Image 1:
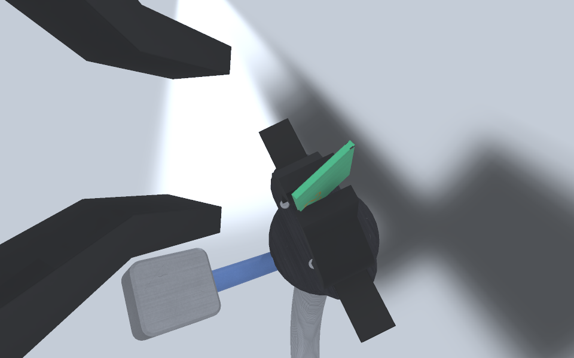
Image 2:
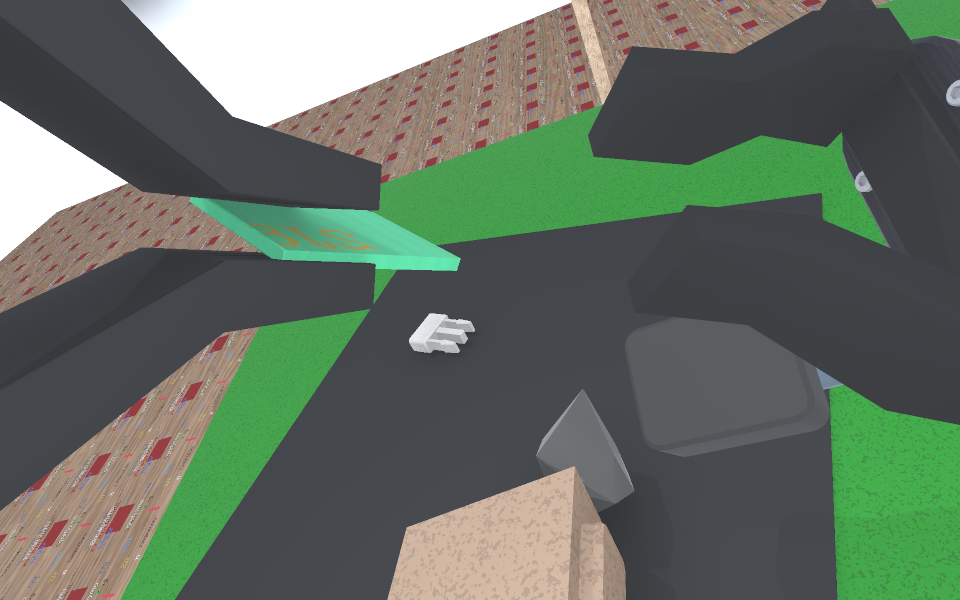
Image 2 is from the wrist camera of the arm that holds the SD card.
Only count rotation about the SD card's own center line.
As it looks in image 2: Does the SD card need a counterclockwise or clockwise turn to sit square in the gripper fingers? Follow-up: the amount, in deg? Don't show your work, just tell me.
Counterclockwise, 18 degrees
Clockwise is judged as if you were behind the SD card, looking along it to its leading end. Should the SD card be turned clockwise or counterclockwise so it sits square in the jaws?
Counterclockwise
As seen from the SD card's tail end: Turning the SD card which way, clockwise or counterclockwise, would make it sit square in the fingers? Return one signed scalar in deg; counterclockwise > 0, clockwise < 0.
18
